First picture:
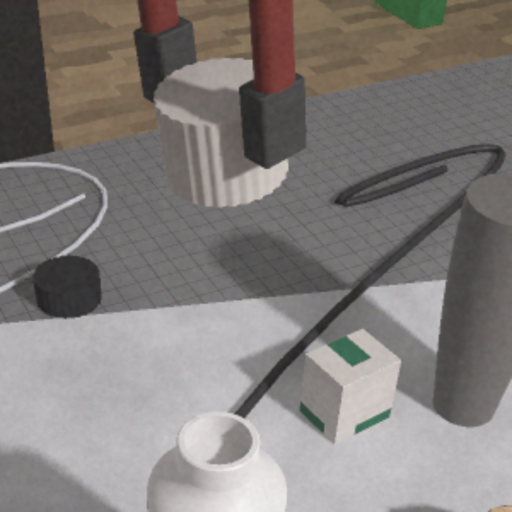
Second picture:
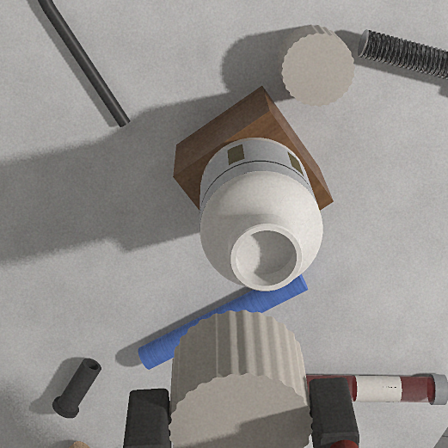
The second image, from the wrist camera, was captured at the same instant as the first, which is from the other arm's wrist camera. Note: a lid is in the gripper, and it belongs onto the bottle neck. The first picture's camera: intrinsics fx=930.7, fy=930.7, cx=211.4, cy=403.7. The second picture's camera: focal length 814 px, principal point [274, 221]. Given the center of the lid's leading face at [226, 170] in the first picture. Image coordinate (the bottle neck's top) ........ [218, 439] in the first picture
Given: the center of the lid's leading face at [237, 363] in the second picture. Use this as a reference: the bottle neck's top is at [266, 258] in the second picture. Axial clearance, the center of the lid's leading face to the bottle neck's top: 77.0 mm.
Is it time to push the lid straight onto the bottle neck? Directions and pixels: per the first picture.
Not yet. Tilt the lid's tail end 6° right and 4° away from the camera, pivoting on its leading end. Move the lid 15.7 mm towards the camera. Then push it straight on.
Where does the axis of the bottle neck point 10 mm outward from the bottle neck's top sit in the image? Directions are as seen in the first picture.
[219, 414]
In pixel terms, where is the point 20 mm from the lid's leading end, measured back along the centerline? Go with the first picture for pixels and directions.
[219, 94]
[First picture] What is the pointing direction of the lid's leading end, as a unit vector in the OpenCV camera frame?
[0.09, 0.67, 0.73]
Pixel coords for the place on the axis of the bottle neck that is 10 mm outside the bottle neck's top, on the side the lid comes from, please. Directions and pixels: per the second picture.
[268, 272]
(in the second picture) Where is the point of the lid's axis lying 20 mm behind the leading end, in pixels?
[241, 425]
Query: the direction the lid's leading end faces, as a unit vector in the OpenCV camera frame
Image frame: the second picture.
[-0.07, -0.50, 0.87]
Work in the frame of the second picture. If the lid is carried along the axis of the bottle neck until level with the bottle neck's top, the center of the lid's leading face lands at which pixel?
[228, 231]
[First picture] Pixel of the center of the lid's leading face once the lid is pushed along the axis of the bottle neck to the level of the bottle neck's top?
[220, 402]
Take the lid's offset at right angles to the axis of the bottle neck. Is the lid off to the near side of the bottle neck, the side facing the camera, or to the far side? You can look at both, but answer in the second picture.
near
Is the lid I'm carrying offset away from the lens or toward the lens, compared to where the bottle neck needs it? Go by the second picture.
It's offset toward the lens.
